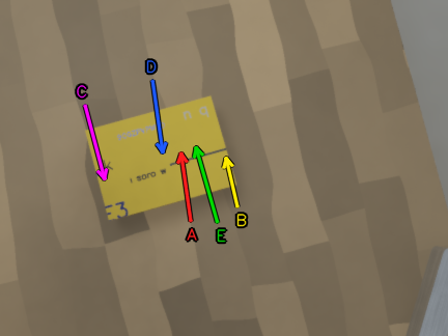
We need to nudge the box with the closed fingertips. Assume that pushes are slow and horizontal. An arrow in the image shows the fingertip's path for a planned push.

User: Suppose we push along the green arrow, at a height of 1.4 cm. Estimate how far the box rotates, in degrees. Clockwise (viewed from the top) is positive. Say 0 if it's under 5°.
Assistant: -34

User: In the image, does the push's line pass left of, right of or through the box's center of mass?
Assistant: Right of it

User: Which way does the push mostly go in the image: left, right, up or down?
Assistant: up

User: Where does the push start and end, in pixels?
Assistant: From (217, 221) to (196, 147)
